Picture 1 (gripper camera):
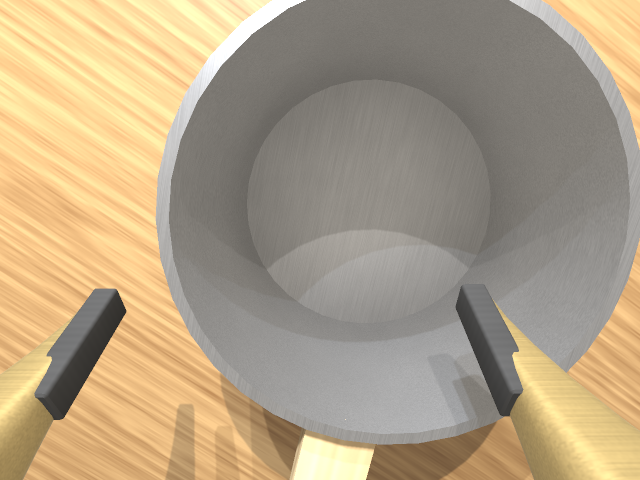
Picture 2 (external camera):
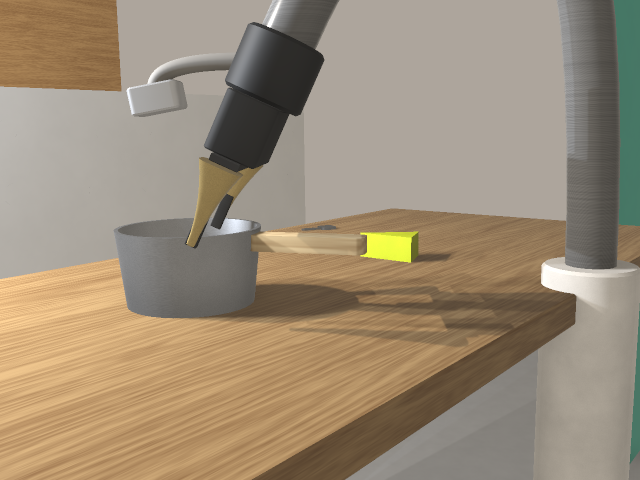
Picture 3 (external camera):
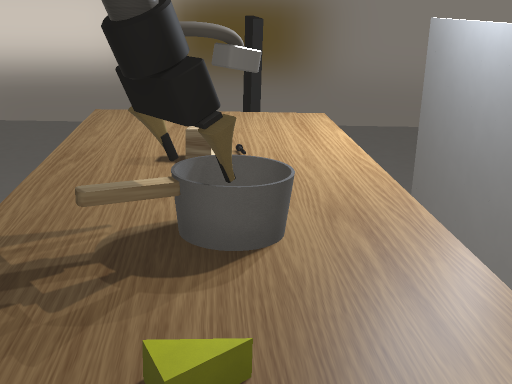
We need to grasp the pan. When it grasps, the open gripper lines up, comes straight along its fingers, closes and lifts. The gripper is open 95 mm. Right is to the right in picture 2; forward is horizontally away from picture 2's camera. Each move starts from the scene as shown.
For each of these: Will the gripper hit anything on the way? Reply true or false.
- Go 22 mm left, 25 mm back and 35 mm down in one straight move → false
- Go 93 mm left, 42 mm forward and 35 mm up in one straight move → false
